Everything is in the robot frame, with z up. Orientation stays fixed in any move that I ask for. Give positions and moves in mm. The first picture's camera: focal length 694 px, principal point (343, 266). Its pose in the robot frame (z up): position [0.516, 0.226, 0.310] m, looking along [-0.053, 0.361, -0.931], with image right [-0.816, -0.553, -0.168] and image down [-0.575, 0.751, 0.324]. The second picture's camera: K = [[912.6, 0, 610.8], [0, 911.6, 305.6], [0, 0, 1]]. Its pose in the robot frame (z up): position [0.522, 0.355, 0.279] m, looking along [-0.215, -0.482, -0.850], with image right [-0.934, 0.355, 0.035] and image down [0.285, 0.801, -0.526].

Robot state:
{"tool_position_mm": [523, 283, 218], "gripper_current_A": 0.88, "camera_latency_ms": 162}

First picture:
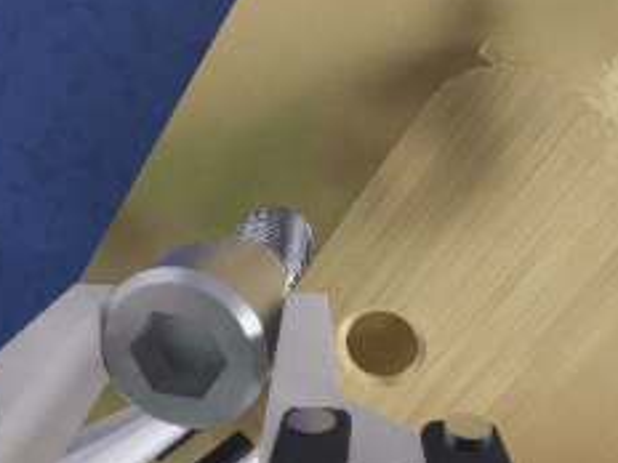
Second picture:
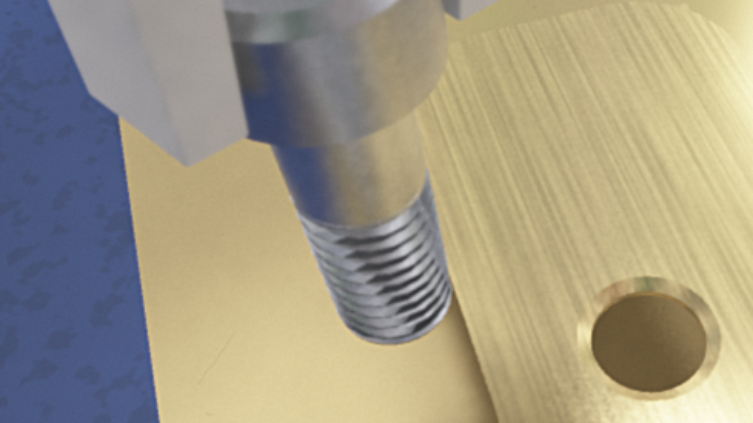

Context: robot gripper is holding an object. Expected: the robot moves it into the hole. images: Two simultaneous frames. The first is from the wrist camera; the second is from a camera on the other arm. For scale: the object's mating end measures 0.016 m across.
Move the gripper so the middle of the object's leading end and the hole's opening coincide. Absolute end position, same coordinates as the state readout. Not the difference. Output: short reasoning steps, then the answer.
Now at [523, 283, 218]
Move by [-34, 12, -11]
x: 523 - 34 = 489
y: 283 + 12 = 295
z: 218 - 11 = 207
Answer: [489, 295, 207]

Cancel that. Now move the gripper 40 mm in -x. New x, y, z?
[483, 283, 218]
